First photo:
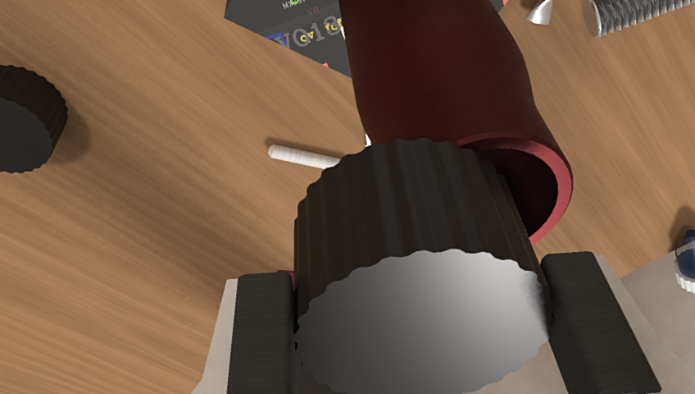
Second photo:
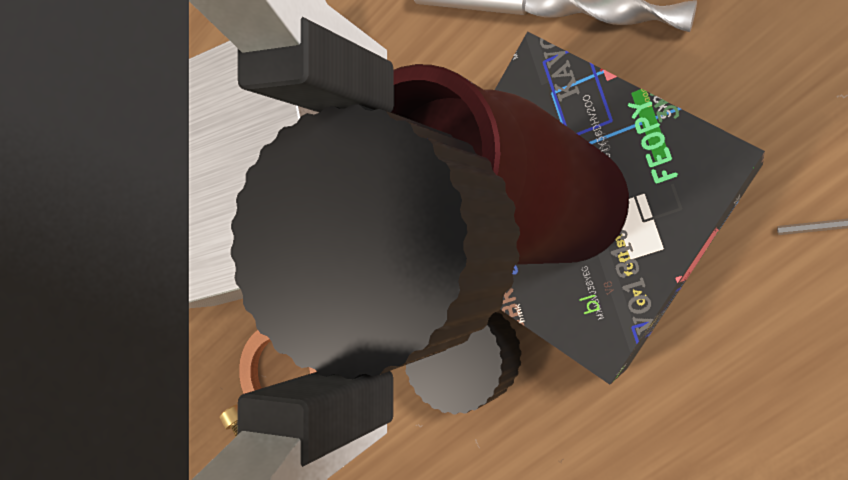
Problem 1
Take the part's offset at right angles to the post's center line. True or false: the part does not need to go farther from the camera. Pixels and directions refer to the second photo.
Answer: False
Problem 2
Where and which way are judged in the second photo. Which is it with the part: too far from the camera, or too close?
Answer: Too close to the camera, 4.3 mm.
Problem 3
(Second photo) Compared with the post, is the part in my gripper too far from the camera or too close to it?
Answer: It's too close to the camera.
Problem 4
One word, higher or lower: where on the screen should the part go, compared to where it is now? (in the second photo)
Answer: higher
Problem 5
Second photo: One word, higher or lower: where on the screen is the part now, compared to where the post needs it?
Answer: lower
